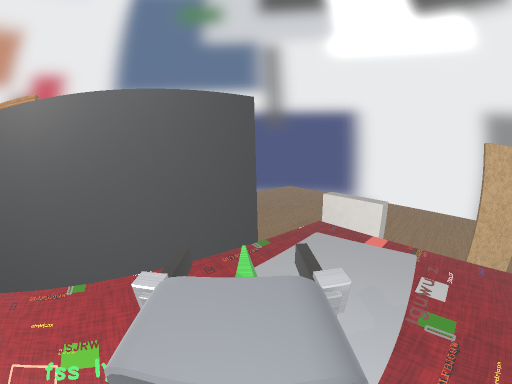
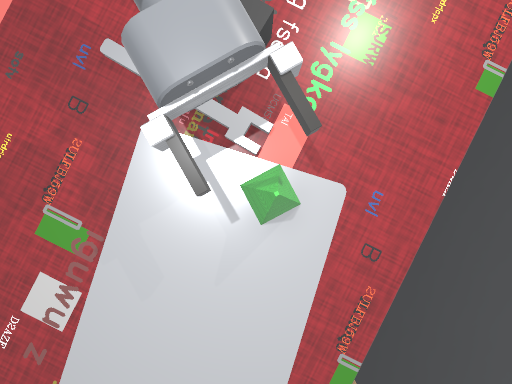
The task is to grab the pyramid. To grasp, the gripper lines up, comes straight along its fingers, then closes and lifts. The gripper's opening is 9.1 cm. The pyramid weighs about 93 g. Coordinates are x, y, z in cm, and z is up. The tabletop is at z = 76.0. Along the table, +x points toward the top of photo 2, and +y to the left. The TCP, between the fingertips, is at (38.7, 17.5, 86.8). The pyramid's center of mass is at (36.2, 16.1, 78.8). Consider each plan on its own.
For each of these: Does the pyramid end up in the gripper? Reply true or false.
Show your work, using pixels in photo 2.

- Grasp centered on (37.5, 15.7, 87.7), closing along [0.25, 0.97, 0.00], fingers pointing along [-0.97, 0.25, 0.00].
Open fingertips: (225, 161) and (340, 191)
Their height above the table: 11.7 cm
Way in: clear.
Between the pads: nothing. They close 3.8 cm to the side of it.
Answer: false

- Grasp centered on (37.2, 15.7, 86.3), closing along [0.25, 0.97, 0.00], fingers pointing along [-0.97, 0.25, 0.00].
Open fingertips: (228, 167) and (336, 195)
Their height above the table: 10.3 cm
Way in: clear.
Between the pads: nothing. They close 0.5 cm short of it.
Answer: false
